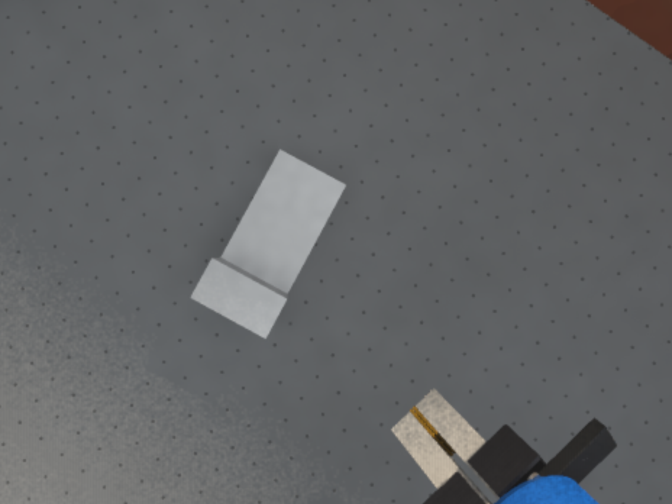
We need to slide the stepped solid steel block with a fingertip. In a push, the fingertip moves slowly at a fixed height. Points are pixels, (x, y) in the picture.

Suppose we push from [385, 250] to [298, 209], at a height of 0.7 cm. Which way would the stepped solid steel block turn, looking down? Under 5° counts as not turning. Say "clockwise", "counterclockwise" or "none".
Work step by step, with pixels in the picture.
In the picture, it goes mostly left.
The center of mass is at [260, 263].
The push's line passes above the center of mass.
Pushing left, above the center of mass, turns it counterclockwise.
Answer: counterclockwise
